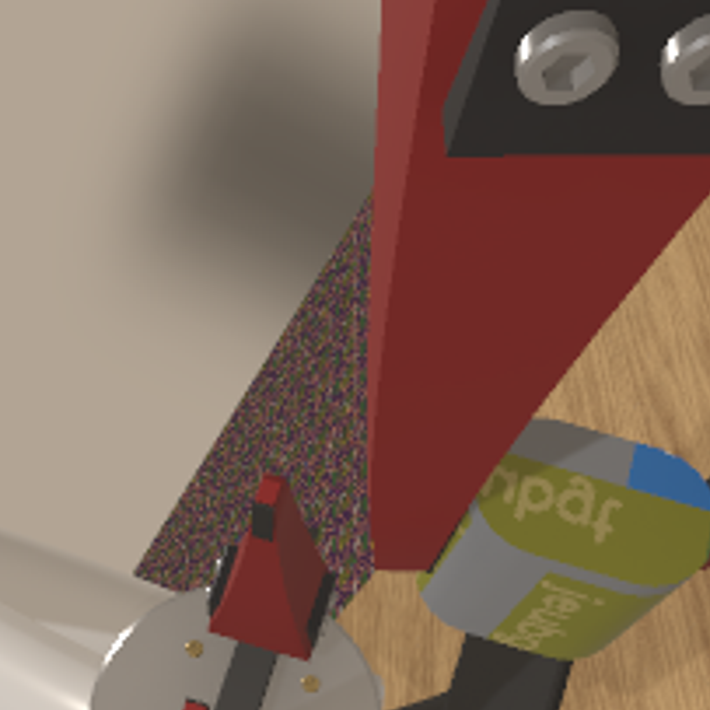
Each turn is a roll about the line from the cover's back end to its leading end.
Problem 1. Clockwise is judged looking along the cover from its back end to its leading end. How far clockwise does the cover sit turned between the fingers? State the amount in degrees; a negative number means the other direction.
16.9
